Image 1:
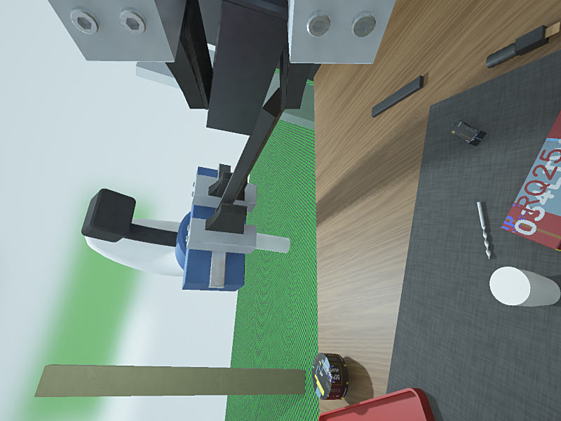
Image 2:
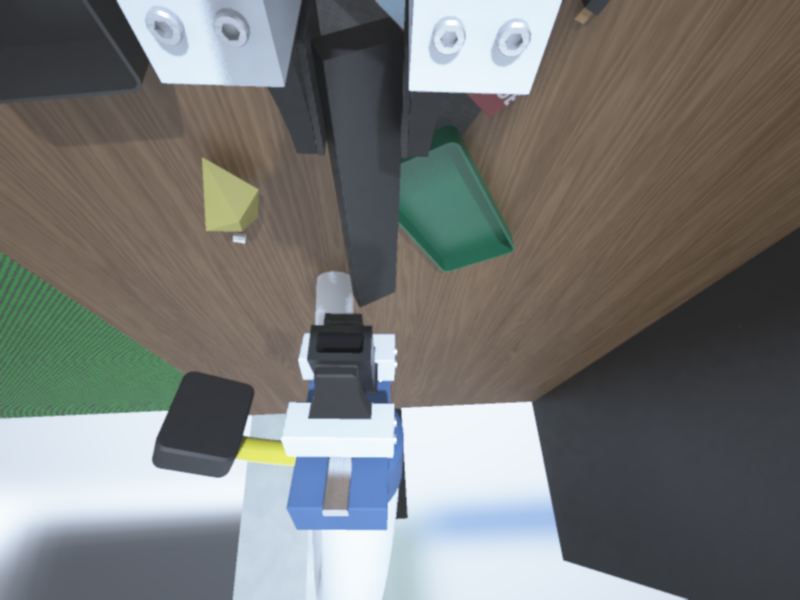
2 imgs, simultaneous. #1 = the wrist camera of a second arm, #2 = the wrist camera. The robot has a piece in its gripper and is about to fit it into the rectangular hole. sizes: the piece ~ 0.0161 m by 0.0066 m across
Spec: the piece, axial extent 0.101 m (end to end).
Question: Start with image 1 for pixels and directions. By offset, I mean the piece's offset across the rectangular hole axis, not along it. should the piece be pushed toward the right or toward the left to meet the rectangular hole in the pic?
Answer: toward the left
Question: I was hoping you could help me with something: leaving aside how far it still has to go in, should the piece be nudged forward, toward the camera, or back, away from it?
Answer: forward
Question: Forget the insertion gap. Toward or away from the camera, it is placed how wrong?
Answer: Too far away from the camera
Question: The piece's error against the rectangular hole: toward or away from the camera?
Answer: Away
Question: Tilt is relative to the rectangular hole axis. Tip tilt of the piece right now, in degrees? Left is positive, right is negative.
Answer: -3.2°
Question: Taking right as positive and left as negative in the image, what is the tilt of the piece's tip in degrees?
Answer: 3.2°
